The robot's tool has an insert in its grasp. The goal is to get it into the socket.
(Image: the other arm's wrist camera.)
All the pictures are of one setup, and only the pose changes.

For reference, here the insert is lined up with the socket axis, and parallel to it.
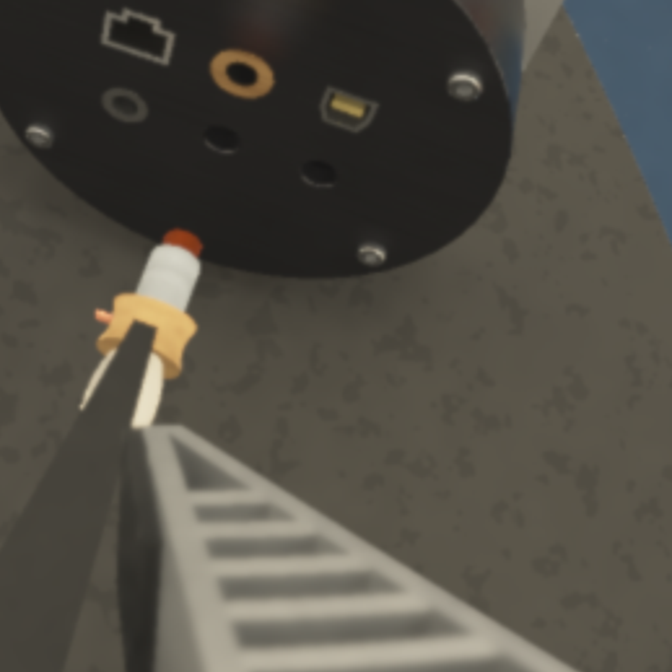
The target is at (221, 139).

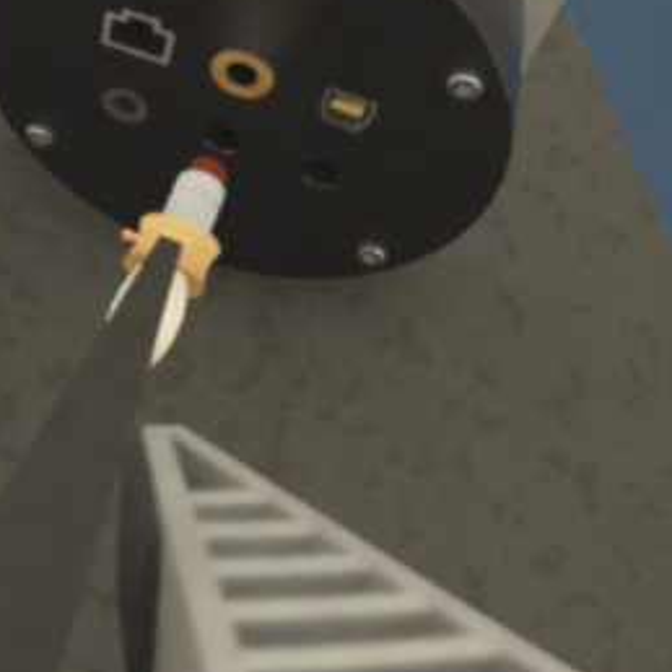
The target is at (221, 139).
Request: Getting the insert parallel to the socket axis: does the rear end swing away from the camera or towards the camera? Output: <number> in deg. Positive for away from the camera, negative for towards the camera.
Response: 0.2
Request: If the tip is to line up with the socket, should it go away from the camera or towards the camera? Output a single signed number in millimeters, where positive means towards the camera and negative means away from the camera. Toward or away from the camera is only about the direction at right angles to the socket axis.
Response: -3.7
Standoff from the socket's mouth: 11.6 mm

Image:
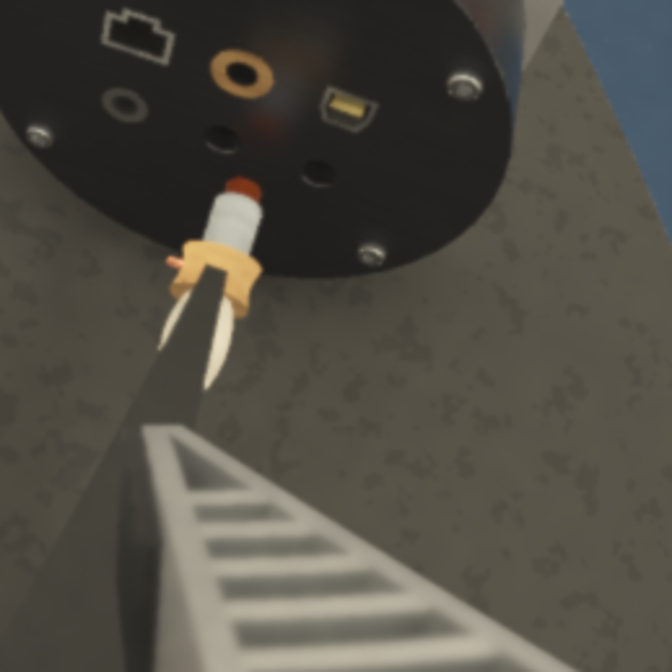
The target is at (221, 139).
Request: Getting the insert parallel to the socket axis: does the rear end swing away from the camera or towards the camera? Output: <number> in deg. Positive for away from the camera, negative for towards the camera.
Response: -4.1
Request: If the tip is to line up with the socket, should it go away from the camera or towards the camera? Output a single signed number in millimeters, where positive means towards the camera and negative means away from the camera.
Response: 4.3
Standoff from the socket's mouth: 7.1 mm
